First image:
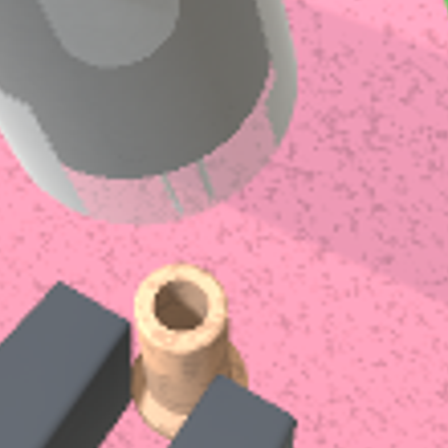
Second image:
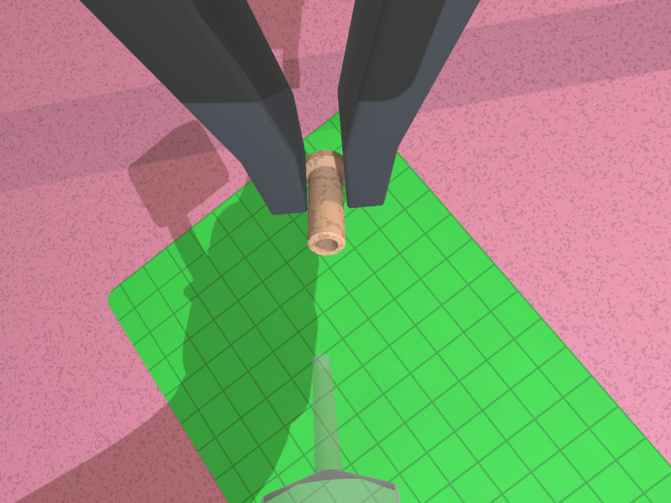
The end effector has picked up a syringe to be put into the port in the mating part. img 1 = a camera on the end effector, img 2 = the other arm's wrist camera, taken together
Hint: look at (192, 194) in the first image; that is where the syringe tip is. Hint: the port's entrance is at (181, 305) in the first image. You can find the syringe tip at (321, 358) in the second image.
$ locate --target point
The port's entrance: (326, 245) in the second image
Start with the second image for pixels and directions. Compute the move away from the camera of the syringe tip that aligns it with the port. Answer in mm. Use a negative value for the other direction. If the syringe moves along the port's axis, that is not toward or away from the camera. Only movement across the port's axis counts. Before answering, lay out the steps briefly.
The second image: tip at (321, 358), port at (326, 245)
The first image: tip at (192, 194), port at (181, 305)
Let g be the gap along the axis, d the offset away from the second image's camera, and s the offset to the right in the second image
s ≈ -1.2 mm
In the second image it looks 19.9 mm out along the axis: 0.81 g + 0.59 d + 0.01 s = 19.9
In the first image it looks 1.7 mm across the axis (right is positive): 0.68 d - 0.73 s = 1.7
Solving: g = 23.7 mm, d = 1.2 mm
Answer: -1.2

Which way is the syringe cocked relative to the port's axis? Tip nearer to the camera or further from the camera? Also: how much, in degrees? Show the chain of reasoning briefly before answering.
If it were straight, the syringe would be seen about 69° from end-on
It's seen about 63° from end-on
Its rear end leans 69 - 63 = 6° nearer to the camera, so its tip points further from the camera
Answer: further, 6 degrees

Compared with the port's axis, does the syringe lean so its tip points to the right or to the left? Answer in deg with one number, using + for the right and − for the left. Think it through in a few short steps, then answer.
Tip at (321, 358)
20 mm back along its center line: (329, 486)
If it were straight, that would be at (321, 489)
The difference has a component of 7.9 px to the right
At about 6.86 px/mm, that's 7.9 / 6.86 = 1.2 mm
Its rear end leans asin(1.2 / 20) = 3° that way, so its tip points to the left
Answer: -3

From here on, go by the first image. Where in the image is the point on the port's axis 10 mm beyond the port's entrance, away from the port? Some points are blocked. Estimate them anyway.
(176, 263)

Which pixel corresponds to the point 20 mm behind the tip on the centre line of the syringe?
(149, 91)

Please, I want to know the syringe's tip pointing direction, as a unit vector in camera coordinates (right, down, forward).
[0.26, 0.39, 0.88]

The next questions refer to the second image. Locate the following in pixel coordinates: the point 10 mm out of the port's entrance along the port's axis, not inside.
(327, 287)

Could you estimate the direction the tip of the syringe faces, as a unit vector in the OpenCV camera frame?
[-0.08, -0.75, 0.66]

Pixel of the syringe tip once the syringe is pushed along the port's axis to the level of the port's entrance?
(320, 248)

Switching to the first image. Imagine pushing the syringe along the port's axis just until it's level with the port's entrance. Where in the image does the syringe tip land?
(201, 302)
